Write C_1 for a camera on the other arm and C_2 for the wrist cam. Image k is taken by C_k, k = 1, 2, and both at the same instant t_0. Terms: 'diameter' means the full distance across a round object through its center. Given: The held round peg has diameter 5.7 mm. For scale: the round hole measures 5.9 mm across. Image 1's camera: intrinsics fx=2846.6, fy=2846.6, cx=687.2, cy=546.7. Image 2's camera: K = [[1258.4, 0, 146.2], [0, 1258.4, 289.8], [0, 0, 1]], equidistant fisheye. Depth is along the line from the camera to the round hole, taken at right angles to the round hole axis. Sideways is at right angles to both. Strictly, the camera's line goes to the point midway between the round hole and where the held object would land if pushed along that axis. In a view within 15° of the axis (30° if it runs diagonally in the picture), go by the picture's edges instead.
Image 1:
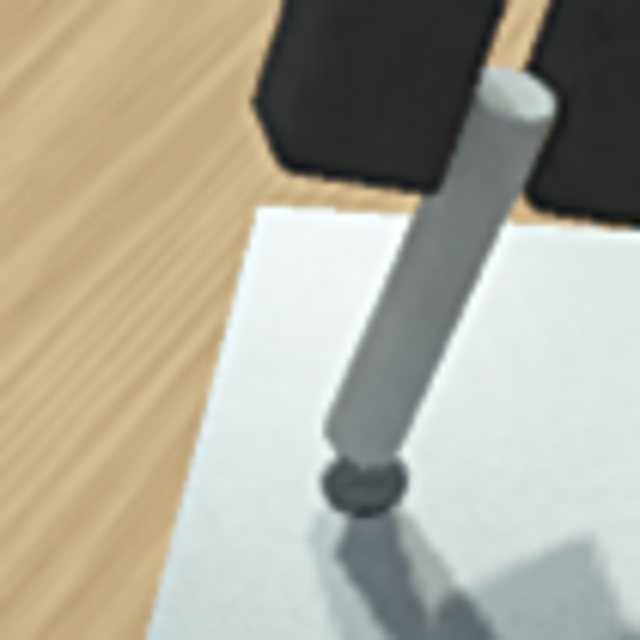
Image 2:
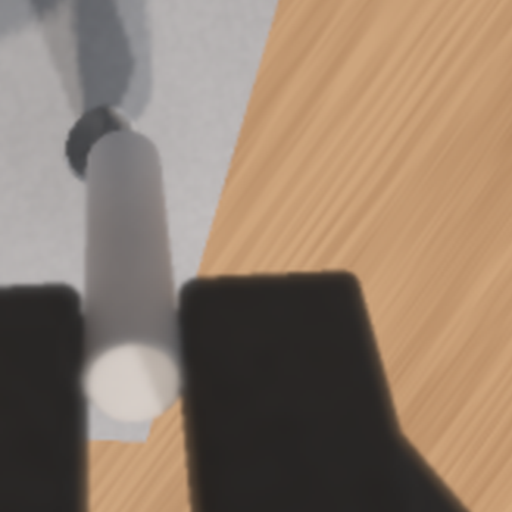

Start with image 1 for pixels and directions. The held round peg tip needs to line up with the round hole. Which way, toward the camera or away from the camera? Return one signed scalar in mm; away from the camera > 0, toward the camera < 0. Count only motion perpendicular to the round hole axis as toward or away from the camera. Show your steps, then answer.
Image 1: leading end at (360, 440), round hole at (364, 481)
Image 2: leading end at (123, 162), round hole at (101, 144)
Let g be the gap along the axis, d the offset away from image 1's camera, and s the offset to the right in image 1
s ≈ 0.0 mm
In image 1 it looks 2.8 mm out along the axis: 0.66 g + 0.75 d = 2.8
In image 2 it looks 0.1 mm across the axis (down is positive): 0.79 d + 0.62 s = 0.1
Solving: g = 4.1 mm, d = 0.1 mm
Final answer: -0.1

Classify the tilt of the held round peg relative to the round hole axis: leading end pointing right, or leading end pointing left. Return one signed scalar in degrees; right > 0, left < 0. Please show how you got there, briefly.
Leading end at (360, 440)
20 mm back along its center line: (460, 214)
If it were straight, that would be at (335, 227)
The difference has a component of 126.4 px right
At about 15.89 px/mm, that's 126.4 / 15.89 = 8.0 mm
Its rear end leans asin(8.0 / 20) = 24° that way, so its leading end points left
Final answer: -24

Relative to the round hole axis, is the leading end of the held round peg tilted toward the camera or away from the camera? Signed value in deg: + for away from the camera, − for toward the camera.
-6
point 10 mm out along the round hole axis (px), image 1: (353, 383)
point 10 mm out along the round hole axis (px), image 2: (157, 186)
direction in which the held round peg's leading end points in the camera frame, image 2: [-0.03, -0.50, 0.87]
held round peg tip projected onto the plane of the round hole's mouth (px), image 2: (101, 146)
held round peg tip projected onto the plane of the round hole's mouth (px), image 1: (364, 480)

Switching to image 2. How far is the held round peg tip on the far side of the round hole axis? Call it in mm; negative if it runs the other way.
0.1
